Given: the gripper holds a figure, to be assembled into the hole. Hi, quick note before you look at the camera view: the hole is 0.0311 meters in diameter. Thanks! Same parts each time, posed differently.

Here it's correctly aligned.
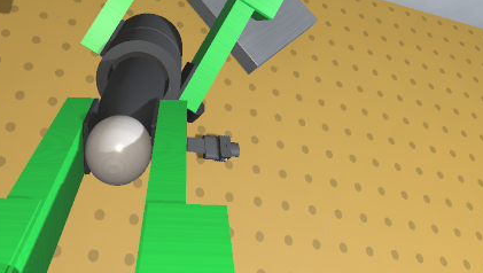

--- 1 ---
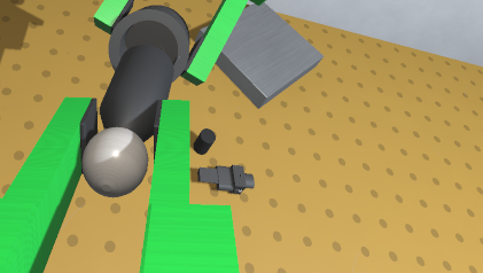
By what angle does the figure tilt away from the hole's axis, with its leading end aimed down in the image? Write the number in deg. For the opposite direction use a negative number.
-24

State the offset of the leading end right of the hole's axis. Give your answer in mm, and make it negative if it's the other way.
0.8

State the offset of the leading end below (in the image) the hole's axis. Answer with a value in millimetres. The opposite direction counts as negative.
6.6

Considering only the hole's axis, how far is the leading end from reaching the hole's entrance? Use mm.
Can't tell exactly from nearly end-on: about 6 to 31 mm. A side view would settle it.

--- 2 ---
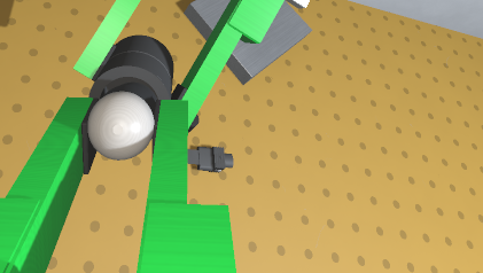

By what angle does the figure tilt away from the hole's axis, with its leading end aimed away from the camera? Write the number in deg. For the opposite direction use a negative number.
22

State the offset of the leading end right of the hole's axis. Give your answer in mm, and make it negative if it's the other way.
2.2

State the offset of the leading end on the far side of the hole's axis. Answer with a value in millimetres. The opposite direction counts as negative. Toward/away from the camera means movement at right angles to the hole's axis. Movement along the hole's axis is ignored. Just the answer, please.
-1.7

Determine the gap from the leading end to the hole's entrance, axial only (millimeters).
7.4

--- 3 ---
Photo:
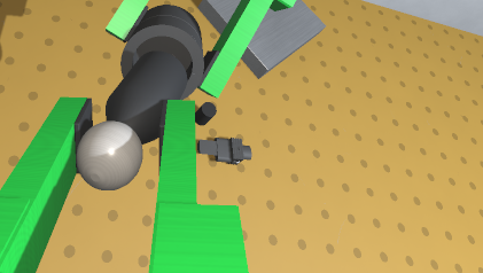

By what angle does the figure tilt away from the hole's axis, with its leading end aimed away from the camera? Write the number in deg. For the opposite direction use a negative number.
-12

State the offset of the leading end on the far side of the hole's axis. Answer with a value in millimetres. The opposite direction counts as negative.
2.0

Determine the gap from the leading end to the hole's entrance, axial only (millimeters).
8.8
